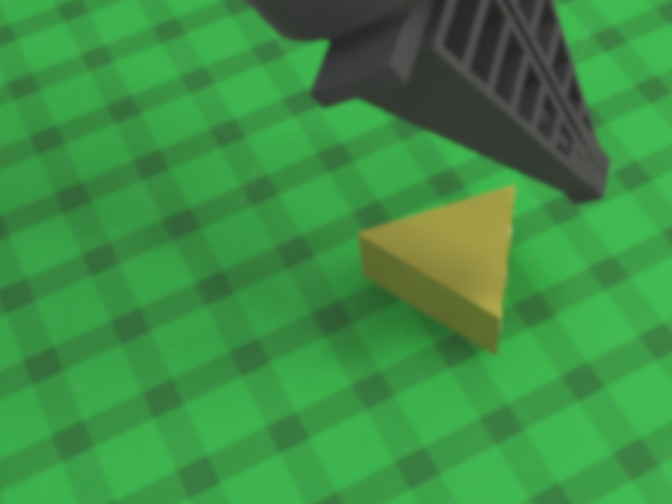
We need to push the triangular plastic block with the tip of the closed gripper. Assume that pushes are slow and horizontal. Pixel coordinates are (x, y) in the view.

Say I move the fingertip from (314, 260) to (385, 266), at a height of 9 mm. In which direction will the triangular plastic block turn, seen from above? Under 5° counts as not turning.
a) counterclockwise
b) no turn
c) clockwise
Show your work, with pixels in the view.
In the view, it goes mostly right.
The center of mass is at (457, 264). Projected to the push's height, it's at (457, 272).
The push's line passes through the center of mass.
Pushing right, through the center of mass, slides it with almost no turn.
Answer: b
